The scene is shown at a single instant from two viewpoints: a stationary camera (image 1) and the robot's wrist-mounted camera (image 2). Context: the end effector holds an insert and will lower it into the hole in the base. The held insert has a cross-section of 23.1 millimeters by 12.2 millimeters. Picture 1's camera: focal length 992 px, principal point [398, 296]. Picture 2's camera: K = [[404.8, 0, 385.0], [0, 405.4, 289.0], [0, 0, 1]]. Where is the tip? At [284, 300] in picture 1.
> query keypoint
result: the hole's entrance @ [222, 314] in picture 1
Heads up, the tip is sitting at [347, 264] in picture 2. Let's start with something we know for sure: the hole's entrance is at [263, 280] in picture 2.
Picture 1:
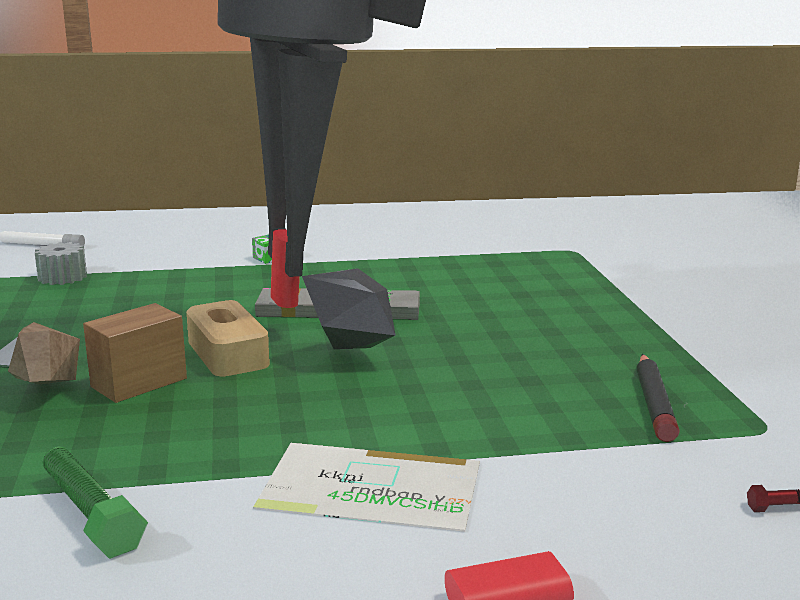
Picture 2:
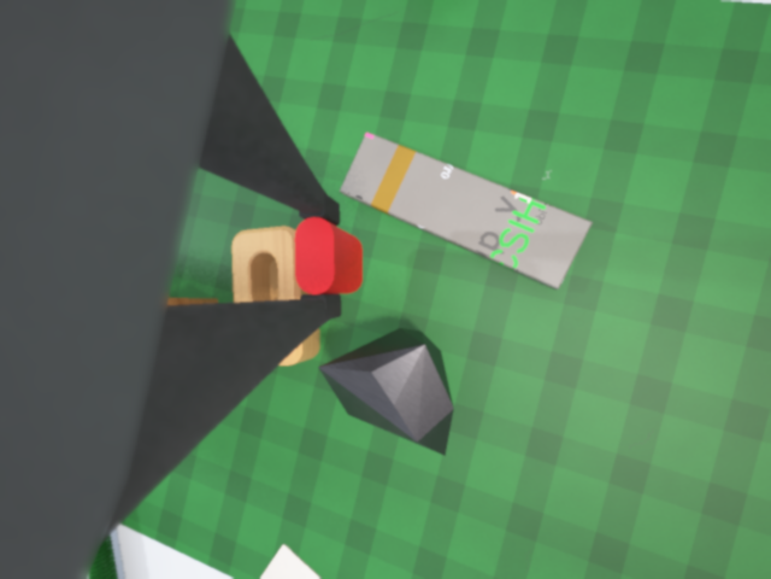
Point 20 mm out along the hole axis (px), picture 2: [234, 276]
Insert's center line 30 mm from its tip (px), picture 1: [286, 250]
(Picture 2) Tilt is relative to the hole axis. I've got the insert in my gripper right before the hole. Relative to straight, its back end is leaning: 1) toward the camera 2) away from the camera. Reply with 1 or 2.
1
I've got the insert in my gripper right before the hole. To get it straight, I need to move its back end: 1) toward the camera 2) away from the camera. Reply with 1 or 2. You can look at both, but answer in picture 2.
2
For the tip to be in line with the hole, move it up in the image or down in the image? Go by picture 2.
Down
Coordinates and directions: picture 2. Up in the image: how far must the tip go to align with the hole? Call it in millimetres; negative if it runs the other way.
-12.3
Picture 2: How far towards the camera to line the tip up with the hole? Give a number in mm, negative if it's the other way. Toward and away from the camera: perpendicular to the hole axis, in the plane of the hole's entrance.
-35.7
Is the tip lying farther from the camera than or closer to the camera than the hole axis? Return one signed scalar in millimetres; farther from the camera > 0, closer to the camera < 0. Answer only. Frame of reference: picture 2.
-35.7
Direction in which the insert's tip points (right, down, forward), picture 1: [-0.08, 0.93, 0.35]
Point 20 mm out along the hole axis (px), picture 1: [219, 280]
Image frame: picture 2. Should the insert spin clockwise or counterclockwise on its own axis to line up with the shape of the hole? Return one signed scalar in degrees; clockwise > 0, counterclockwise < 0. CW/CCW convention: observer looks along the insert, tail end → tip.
-2
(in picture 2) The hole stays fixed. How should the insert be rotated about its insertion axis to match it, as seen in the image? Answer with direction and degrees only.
counterclockwise 2 degrees
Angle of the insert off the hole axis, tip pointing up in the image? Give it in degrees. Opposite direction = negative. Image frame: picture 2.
1
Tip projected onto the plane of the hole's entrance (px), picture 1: [284, 301]
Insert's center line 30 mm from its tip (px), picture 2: [323, 258]
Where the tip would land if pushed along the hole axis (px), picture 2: [348, 264]
